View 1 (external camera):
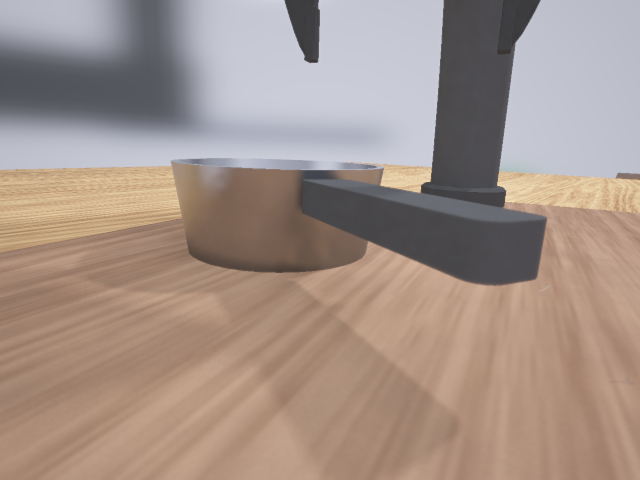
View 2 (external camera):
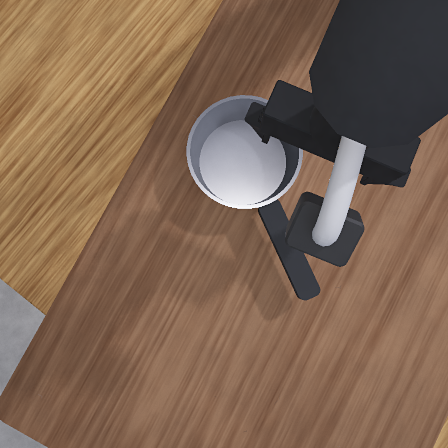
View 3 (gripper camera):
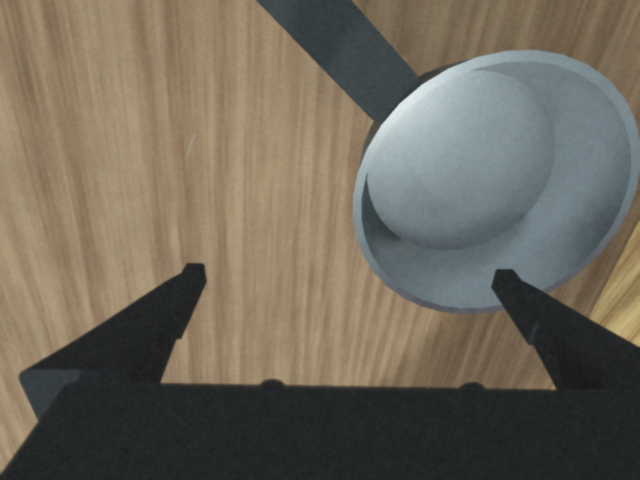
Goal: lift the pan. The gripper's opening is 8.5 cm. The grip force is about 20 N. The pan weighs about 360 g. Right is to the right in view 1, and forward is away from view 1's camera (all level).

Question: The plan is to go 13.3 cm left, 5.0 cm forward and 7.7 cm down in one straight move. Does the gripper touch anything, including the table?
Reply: No.
